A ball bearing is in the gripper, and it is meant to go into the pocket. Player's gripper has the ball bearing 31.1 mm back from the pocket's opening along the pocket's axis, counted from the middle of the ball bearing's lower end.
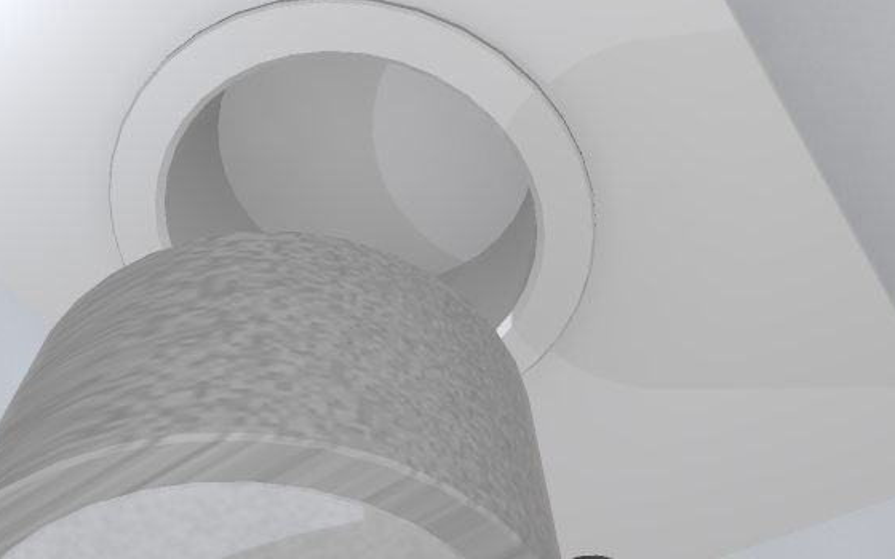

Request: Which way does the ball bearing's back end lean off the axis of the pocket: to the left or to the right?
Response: Right

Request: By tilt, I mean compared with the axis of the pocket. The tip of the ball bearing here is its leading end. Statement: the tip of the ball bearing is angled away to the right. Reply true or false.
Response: false

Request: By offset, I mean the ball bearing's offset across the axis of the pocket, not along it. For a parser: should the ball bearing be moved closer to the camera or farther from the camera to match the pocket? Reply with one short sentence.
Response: It should be moved closer to the camera.

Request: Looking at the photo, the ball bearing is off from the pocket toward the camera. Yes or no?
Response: No

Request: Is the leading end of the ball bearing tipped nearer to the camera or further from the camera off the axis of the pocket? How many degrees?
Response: 3.2 degrees further

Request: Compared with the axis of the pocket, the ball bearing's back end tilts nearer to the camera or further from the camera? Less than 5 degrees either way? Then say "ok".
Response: ok

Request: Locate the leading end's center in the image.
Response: [280, 449]

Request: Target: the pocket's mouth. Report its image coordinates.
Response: [346, 234]

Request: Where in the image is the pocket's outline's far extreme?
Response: [302, 373]

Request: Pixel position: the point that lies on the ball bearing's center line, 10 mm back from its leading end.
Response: [266, 545]

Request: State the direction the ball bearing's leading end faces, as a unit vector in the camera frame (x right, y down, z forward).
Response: [-0.04, -0.37, 0.93]

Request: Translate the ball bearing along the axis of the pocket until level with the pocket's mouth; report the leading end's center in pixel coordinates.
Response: [343, 251]
